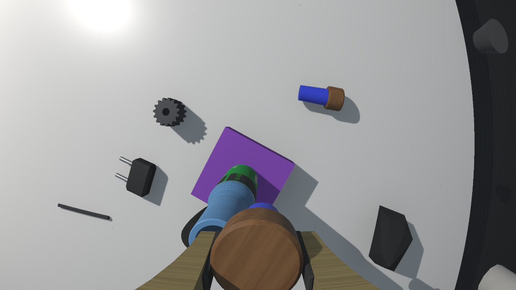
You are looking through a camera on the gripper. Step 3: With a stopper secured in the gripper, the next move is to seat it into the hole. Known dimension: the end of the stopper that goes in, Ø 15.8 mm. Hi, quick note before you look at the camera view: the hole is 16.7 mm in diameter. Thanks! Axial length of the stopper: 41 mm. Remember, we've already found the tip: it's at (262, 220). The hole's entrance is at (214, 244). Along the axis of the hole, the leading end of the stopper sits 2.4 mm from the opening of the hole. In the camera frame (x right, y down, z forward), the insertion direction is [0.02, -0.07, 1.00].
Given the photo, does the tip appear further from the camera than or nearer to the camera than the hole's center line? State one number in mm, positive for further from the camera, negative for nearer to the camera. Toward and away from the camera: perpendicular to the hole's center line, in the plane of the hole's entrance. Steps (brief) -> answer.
Tip at (262, 220), hole at (214, 244)
Gap along the axis ≈ 2.4 mm
Pushed straight in, it lands at (262, 218)
Its miss has a component of 36.5 px nearer to the camera
Scale that way ≈ 2.28 px/mm
Offset = 36.5 / 2.28 = 16.0 mm
Answer: -16.0
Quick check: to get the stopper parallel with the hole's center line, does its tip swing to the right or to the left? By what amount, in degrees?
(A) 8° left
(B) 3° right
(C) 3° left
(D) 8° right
C
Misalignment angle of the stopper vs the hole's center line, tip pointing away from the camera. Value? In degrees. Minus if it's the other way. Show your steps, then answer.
If it were straight, the stopper would be seen about 20° from end-on
It's seen about 15° from end-on
Its rear end leans 20 - 15 = 5° nearer to the camera, so its tip points further from the camera
Answer: +5
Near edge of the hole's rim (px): (218, 226)
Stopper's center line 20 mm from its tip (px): (259, 237)
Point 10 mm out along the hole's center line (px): (209, 255)
